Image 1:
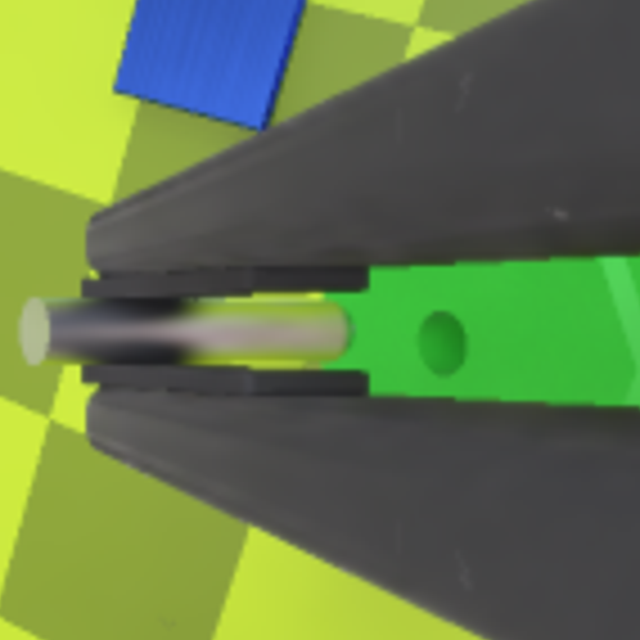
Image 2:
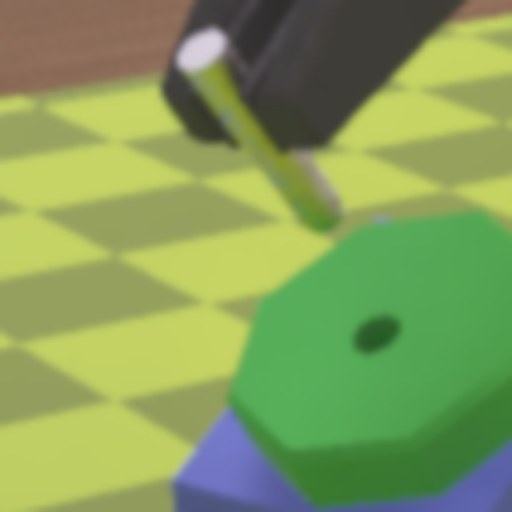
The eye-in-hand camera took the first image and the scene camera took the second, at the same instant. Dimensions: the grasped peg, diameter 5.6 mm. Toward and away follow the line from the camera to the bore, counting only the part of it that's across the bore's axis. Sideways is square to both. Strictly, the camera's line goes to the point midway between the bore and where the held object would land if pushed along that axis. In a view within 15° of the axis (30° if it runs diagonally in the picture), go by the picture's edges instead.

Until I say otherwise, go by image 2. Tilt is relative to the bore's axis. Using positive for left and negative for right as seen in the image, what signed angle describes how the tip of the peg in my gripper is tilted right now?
-6°

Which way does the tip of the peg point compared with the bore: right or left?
Right

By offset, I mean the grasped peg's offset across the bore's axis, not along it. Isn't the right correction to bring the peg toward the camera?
Yes

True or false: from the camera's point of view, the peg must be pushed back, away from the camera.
False

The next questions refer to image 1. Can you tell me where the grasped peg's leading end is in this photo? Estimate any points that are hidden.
(348, 331)

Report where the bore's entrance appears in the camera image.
(441, 343)

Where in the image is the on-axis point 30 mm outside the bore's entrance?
(176, 366)

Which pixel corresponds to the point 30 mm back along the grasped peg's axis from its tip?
(39, 331)

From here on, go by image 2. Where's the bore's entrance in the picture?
(375, 334)

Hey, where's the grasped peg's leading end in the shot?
(331, 224)

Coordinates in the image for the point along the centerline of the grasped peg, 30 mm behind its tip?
(203, 53)

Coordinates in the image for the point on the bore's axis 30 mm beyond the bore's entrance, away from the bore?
(275, 158)

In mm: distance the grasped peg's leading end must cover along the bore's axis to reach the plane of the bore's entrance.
14.6 mm

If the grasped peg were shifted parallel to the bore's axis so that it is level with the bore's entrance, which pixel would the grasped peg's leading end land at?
(378, 307)

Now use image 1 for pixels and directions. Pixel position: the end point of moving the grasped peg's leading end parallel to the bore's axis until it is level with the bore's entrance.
(473, 321)
